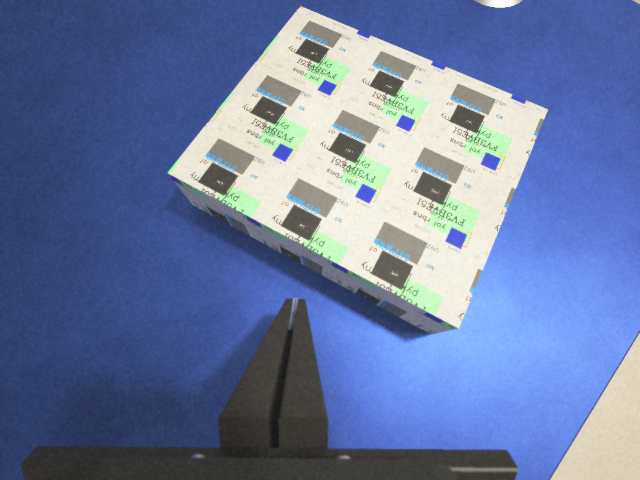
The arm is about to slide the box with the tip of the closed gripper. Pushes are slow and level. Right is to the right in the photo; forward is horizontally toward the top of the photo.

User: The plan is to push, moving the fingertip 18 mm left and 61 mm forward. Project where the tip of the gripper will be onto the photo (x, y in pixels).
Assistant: (266, 200)

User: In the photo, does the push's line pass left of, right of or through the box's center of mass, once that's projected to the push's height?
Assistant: Left of it

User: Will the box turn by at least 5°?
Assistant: Yes

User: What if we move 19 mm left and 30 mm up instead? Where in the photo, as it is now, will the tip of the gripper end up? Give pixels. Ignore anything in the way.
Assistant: (246, 302)
